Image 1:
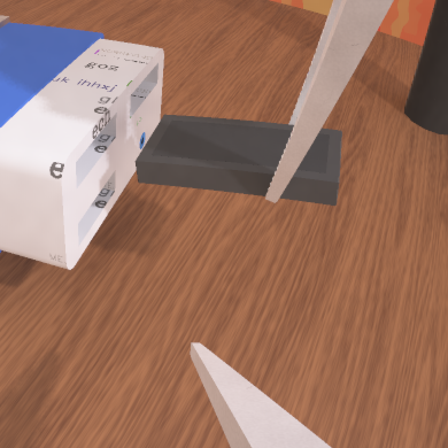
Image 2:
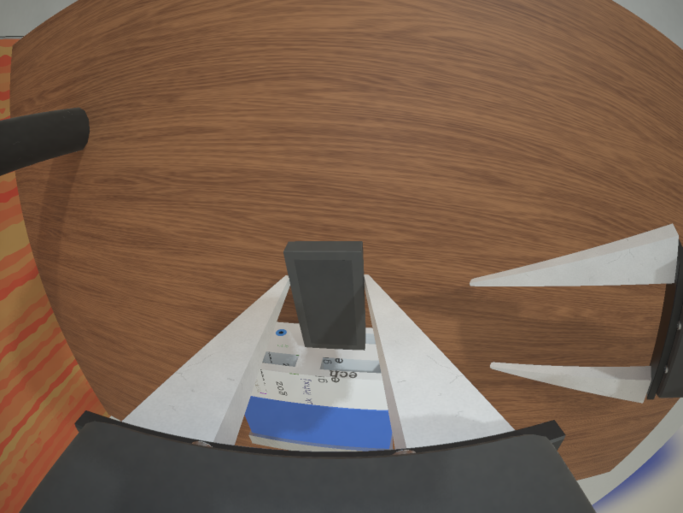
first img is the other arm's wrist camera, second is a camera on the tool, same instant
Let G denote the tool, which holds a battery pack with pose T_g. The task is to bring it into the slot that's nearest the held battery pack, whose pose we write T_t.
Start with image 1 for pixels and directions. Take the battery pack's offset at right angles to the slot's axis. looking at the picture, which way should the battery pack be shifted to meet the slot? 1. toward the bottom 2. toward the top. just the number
1
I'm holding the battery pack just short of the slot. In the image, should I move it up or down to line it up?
down
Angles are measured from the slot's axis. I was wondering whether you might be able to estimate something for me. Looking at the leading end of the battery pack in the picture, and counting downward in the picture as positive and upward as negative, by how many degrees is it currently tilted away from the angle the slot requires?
+8.5°
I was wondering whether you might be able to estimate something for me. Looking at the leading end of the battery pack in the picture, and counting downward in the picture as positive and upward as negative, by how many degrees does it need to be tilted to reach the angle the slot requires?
-8.5°
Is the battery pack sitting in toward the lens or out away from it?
out
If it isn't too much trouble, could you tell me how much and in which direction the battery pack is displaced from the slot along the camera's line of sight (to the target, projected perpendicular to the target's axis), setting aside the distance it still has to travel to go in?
8 mm away from the camera
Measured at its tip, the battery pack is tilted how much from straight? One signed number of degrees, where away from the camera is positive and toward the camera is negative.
+4.2°
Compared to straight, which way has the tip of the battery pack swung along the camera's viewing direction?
Away from the camera
